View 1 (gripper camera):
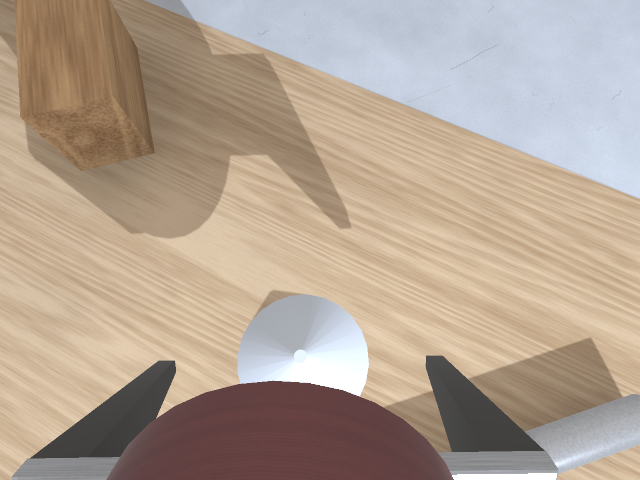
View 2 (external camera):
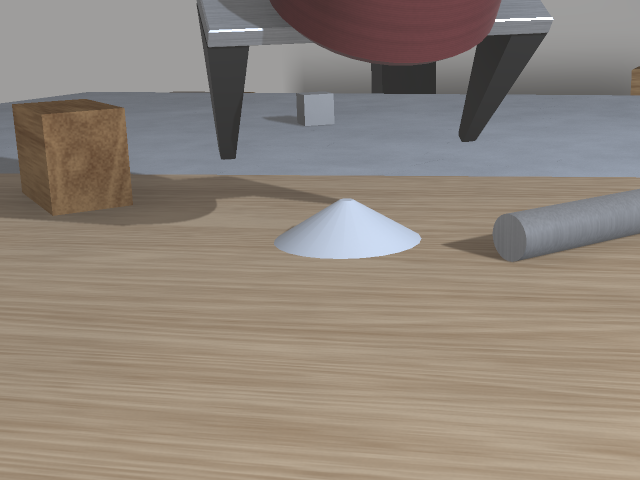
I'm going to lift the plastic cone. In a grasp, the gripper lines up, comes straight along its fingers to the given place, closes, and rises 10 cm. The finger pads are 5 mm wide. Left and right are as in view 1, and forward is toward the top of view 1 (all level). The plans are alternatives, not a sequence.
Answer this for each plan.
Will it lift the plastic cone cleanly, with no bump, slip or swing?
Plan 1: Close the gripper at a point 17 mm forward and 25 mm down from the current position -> No.
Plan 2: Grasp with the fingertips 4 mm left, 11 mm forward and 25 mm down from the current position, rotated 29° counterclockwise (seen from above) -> No.
